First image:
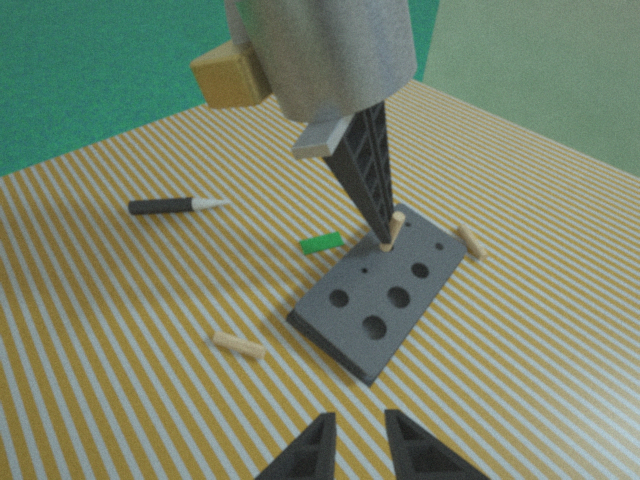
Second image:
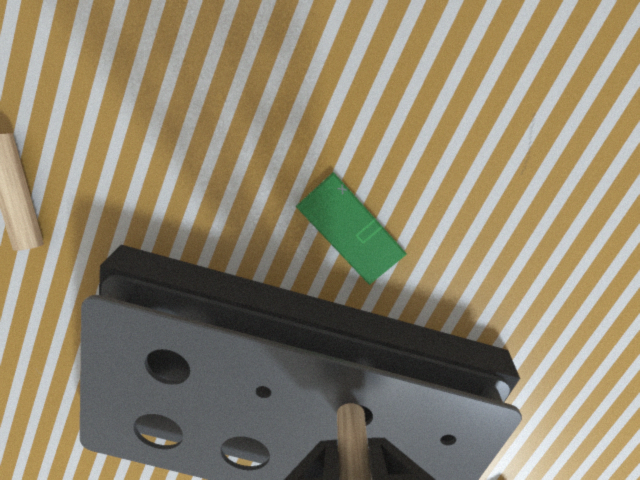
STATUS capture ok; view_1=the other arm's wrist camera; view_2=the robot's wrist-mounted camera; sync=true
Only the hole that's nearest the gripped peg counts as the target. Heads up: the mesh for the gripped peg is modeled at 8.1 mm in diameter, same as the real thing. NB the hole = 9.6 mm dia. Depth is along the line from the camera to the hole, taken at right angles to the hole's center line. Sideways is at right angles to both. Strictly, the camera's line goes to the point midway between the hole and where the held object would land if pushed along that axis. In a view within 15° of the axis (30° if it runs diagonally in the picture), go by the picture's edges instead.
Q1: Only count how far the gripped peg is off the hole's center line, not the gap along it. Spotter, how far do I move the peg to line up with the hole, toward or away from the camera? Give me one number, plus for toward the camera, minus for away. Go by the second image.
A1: -1.5 mm
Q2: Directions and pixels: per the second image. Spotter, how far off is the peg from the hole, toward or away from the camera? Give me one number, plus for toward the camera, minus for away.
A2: +1.5 mm
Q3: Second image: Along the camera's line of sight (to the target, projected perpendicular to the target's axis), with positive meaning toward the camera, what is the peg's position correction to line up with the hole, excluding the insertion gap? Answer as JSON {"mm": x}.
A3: {"mm": -1.5}
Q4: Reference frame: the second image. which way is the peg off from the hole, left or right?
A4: left
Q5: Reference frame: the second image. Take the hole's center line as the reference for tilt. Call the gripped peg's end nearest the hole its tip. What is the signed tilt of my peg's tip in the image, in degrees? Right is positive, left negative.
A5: -3°
